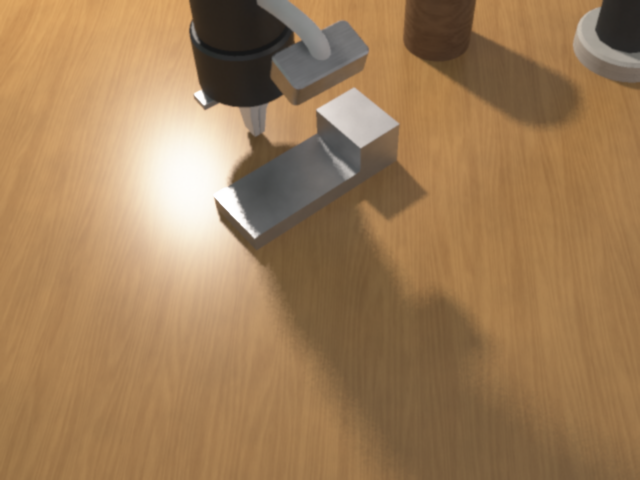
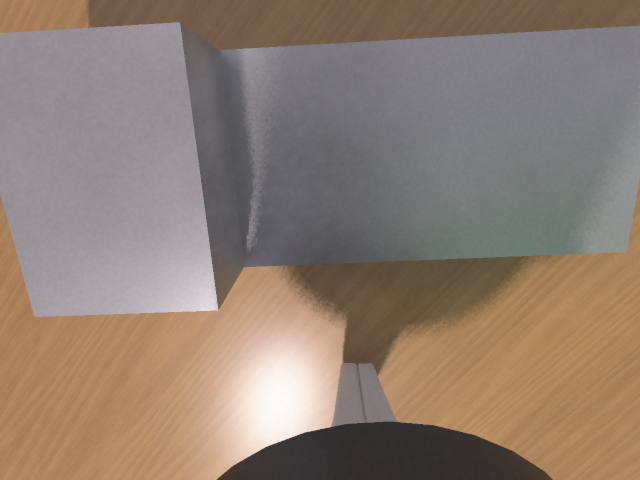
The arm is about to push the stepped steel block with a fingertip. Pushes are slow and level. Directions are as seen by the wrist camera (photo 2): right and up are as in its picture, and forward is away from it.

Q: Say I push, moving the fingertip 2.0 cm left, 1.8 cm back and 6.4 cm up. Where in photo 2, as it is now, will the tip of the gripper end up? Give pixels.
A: (295, 189)

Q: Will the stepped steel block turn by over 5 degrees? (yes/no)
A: no
